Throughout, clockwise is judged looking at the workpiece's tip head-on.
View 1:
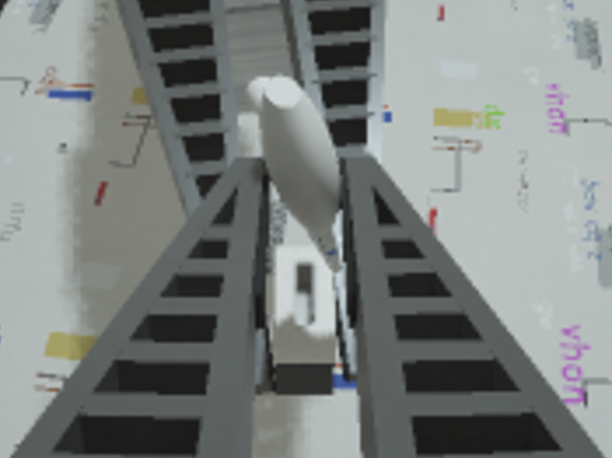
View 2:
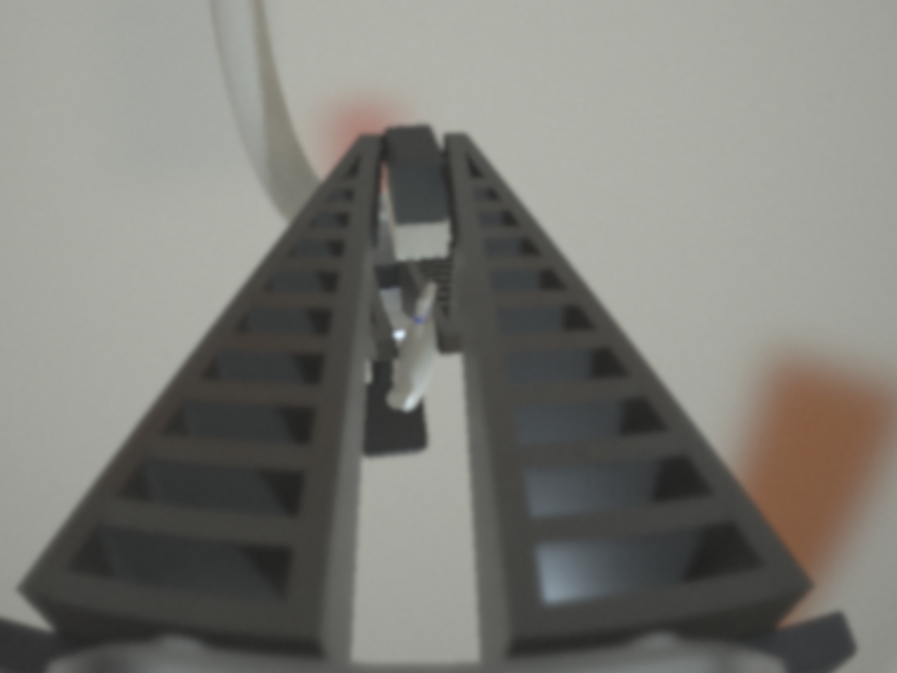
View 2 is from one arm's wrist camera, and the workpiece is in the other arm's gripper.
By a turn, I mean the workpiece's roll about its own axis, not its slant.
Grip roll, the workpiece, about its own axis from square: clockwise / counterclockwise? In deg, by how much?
clockwise, 24.1°
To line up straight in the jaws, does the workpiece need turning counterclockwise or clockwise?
counterclockwise
